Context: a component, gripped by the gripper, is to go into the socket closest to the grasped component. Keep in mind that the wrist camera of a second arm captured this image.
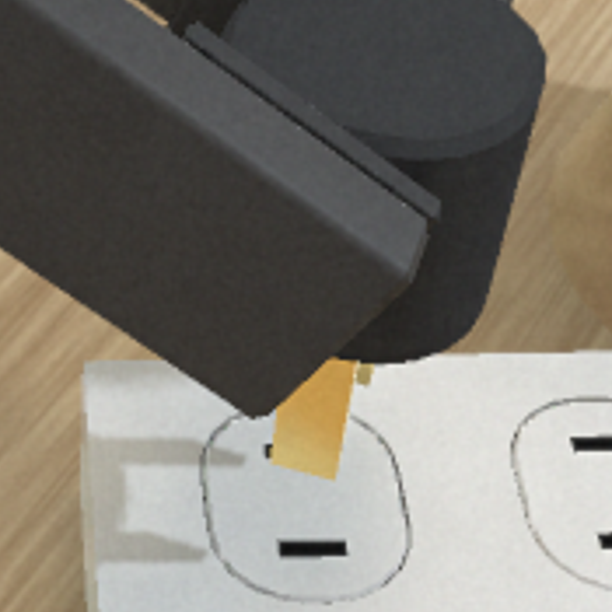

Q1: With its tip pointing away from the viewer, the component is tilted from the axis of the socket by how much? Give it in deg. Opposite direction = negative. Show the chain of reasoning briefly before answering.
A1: Tip at (322, 421)
30 mm back along its center line: (363, 170)
If it were straight, that would be at (375, 175)
The difference has a component of 3.1 px away from the viewer
At about 8.26 px/mm, that's 3.1 / 8.26 = 0.4 mm
Its back end leans asin(0.4 / 30) = 1° that way, so its tip points toward the viewer
So: -1
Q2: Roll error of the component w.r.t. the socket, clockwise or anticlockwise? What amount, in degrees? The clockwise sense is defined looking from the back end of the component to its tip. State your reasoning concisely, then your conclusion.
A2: Across its tip, its midline runs from (290, 413) to (353, 429)
Matched to the socket, that would run from (289, 422) to (354, 420)
So it's rolled about 23° clockwise
So: 23 degrees clockwise
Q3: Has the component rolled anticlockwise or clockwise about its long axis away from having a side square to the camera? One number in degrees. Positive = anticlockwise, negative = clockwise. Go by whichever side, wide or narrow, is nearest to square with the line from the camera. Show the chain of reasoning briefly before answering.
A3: Across its tip, its midline runs from (290, 413) to (353, 429)
Square to the camera, that would run from (289, 416) to (354, 426)
So it's rolled about 9° clockwise
So: -9
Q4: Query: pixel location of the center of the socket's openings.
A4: (304, 498)
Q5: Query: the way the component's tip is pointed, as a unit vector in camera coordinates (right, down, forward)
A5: [-0.01, 0.58, 0.82]
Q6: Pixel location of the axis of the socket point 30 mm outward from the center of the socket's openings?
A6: (350, 284)
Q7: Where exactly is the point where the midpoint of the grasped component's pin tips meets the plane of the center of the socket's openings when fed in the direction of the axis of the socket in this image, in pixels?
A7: (305, 497)
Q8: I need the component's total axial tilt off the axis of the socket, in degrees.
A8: 2
